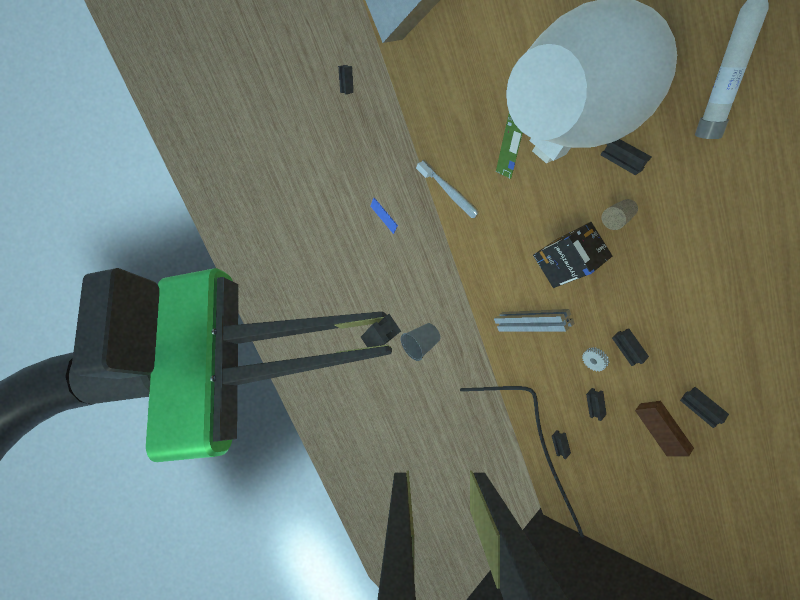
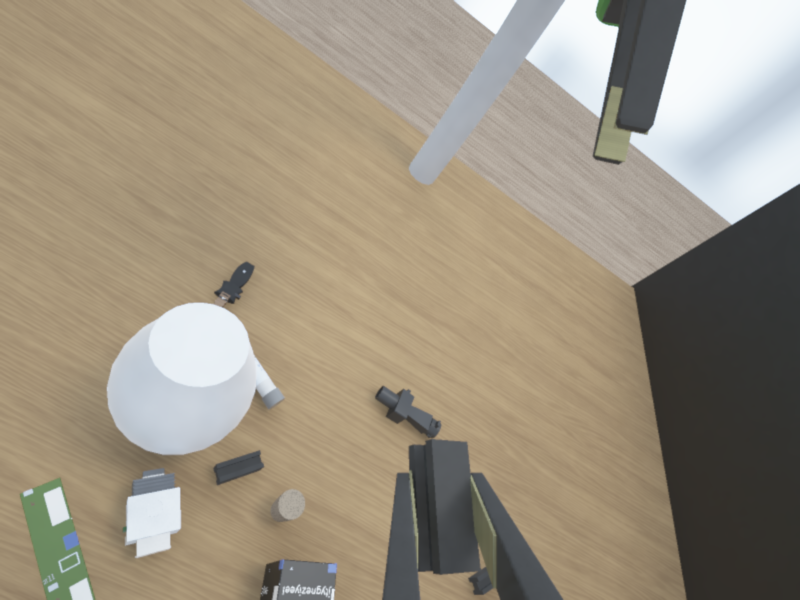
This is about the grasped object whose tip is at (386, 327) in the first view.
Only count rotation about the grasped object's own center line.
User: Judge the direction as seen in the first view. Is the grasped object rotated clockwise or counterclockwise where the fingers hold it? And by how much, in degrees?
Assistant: Counterclockwise, 30 degrees

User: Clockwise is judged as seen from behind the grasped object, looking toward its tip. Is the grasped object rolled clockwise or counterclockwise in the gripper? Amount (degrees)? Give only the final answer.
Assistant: Clockwise, 30 degrees
